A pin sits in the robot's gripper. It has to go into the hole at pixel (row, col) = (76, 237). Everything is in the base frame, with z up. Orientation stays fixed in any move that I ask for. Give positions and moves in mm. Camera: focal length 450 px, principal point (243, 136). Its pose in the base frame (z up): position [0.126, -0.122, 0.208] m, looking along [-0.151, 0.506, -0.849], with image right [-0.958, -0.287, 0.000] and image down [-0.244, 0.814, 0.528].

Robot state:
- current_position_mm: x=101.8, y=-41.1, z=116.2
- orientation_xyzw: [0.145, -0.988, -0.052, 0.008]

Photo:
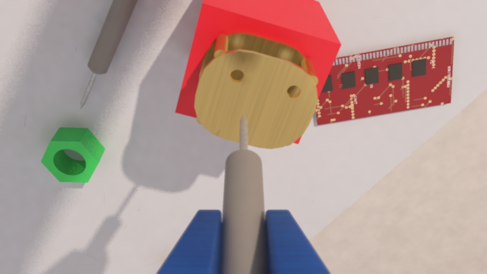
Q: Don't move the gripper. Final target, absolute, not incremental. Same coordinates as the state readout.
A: x=101.8, y=-41.1, z=116.2
